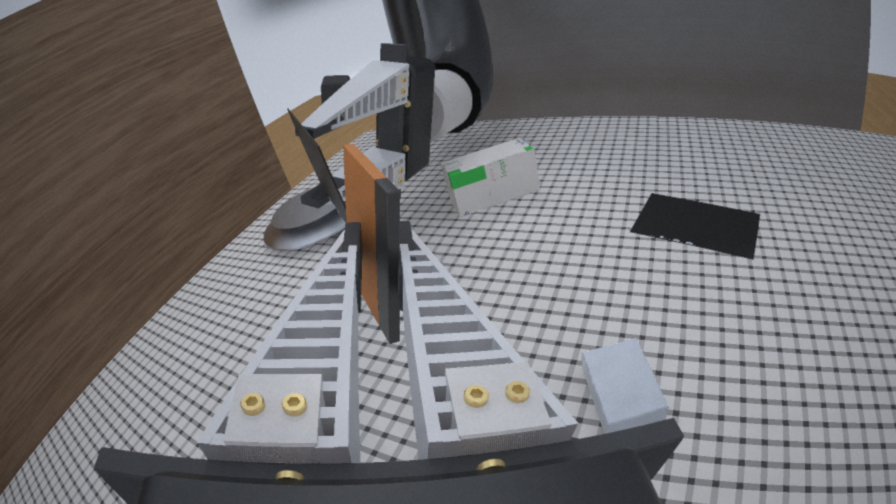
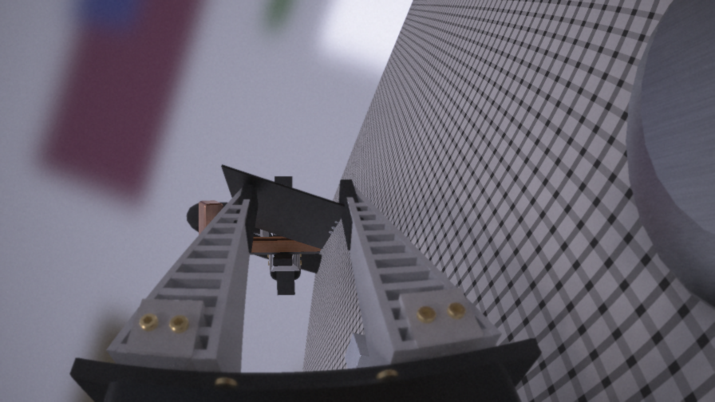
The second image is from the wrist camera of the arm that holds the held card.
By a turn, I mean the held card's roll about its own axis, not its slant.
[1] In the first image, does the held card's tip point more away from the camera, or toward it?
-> Toward

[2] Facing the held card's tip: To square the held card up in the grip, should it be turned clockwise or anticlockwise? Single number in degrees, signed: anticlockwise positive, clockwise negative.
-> -19
